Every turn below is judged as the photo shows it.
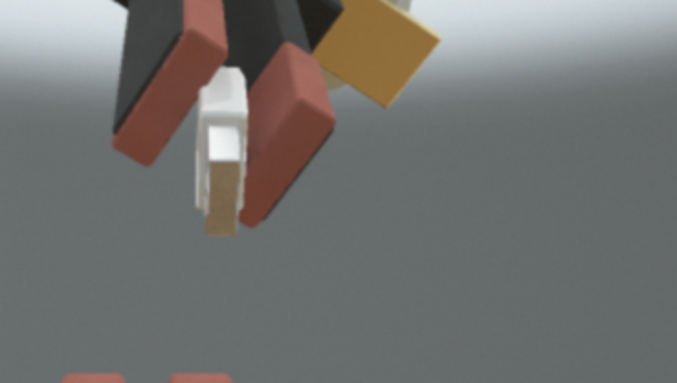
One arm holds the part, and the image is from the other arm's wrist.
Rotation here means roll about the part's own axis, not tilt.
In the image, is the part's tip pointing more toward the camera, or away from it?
toward
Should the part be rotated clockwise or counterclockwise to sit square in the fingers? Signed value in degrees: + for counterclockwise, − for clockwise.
-32
